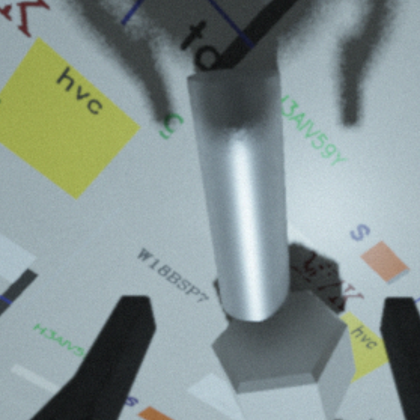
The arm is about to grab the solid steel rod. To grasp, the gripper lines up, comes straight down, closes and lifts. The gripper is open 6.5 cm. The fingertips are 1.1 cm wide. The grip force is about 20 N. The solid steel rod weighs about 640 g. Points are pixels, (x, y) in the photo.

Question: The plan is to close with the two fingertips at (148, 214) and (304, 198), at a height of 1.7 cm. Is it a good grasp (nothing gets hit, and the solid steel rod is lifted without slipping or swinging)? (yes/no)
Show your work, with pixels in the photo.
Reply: Way in: clear.
The fingers overlap it by 1.5 cm from their tips.
Width at the pads: 3.2 cm
Once gripped, the pads press on it about 5° from head-on.
Weight: about 640 g
Center of mass: (246, 202), 0.0 cm horizontally from the middle of where it's gripped
The pads can hold that.
Answer: yes
